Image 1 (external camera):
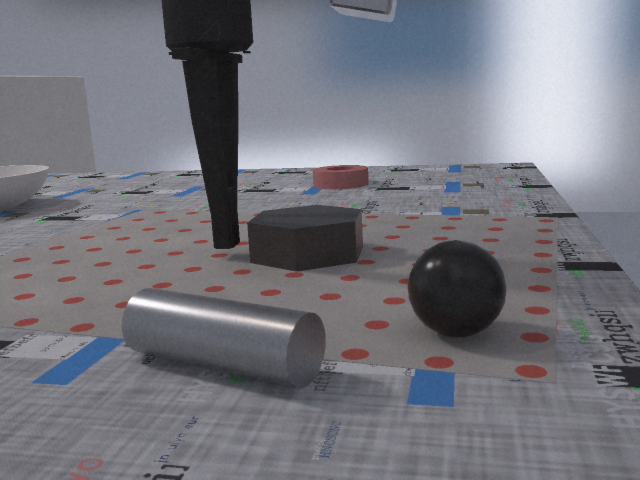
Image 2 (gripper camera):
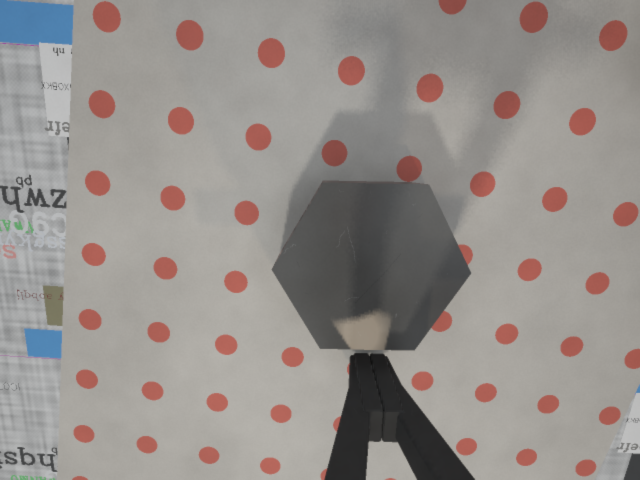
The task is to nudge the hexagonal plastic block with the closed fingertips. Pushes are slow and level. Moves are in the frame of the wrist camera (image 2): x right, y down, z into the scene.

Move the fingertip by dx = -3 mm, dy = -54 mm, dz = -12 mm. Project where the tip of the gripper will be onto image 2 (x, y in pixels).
(365, 260)

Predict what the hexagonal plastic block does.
It slides along with almost no turn.
